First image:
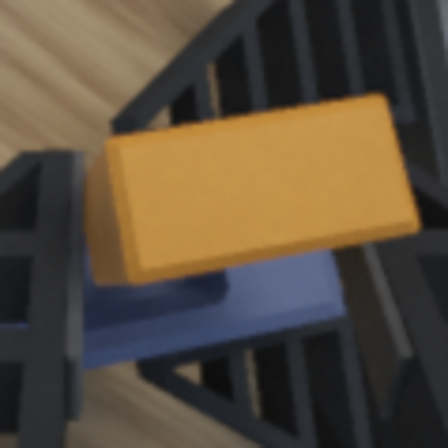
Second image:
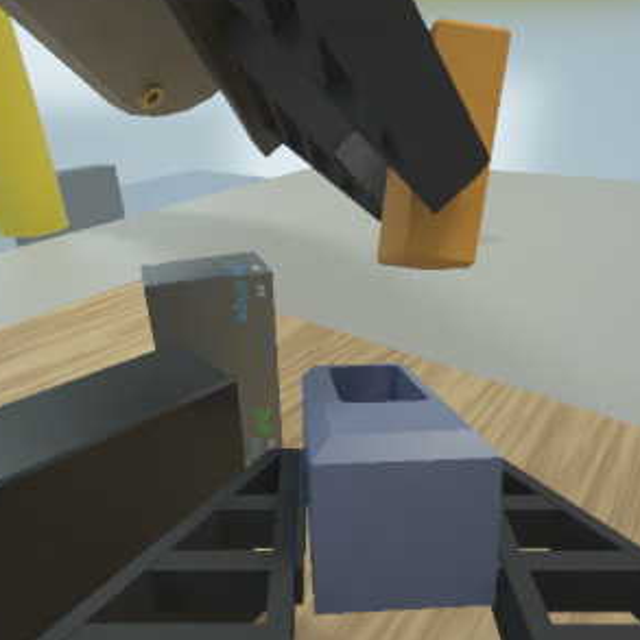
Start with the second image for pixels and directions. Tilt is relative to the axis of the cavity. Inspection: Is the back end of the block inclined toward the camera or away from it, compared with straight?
The back end is inclined 4° away from the camera.
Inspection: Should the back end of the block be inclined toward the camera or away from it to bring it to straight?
The back end should be inclined 4° toward the camera.
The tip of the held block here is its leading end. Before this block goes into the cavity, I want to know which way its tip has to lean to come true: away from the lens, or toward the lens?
Away from the lens
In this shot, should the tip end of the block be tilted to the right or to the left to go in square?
It should be tilted to the right.
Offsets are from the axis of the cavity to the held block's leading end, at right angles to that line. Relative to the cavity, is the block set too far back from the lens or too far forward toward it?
Too far forward toward the lens, 2.2 mm.
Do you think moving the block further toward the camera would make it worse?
Yes
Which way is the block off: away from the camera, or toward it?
toward
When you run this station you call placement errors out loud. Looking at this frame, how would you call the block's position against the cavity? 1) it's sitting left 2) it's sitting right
2
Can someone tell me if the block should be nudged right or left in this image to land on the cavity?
It should be nudged left.
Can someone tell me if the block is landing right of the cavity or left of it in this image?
It's landing right of it.
